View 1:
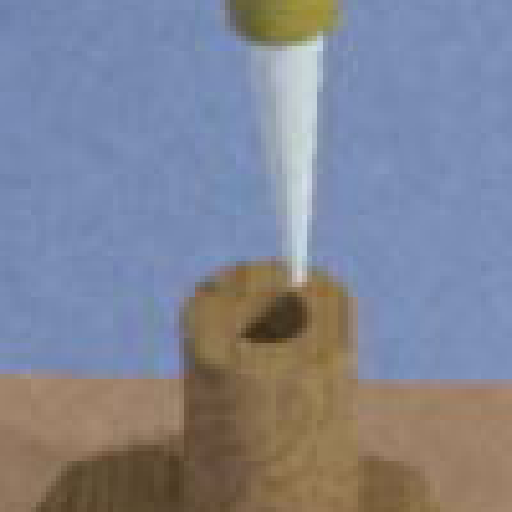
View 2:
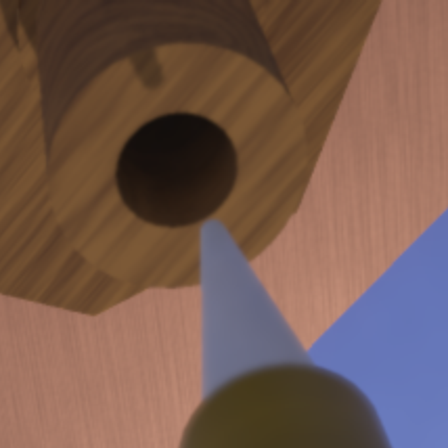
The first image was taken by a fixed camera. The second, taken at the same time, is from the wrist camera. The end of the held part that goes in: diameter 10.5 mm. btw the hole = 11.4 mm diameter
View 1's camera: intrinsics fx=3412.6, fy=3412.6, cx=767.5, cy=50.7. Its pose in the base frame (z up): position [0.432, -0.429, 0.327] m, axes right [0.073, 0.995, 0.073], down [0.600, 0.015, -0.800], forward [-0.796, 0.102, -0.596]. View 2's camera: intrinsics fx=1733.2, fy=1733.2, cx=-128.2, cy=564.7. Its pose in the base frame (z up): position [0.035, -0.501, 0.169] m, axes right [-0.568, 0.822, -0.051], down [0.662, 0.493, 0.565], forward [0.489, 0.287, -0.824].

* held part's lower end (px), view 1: [296, 279]
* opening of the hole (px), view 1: [268, 316]
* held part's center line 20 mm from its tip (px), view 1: [290, 161]
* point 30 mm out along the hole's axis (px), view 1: [265, 146]
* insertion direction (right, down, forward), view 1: [-0.07, 0.80, 0.60]
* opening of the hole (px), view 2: [176, 171]
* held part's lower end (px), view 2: [212, 230]
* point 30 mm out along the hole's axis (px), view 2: [211, 312]
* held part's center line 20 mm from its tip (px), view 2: [239, 318]
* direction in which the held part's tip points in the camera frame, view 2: [0.06, -0.52, 0.85]
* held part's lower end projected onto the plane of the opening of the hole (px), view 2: [204, 199]
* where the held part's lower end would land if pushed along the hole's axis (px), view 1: [297, 319]
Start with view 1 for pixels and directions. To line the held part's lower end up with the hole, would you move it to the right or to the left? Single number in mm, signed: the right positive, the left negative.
-3.9
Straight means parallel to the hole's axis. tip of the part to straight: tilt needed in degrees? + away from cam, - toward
+2°
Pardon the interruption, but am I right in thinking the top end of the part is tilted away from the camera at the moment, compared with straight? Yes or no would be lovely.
Yes
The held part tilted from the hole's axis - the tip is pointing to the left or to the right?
right
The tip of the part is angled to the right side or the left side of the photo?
It is angled to the right side.
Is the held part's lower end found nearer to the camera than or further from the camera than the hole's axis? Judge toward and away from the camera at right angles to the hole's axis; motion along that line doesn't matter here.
nearer
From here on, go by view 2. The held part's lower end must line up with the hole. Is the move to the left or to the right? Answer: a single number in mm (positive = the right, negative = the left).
-1.8
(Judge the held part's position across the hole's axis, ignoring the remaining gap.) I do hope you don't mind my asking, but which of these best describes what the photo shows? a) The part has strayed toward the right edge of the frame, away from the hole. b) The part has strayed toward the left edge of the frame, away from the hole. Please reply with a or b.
a
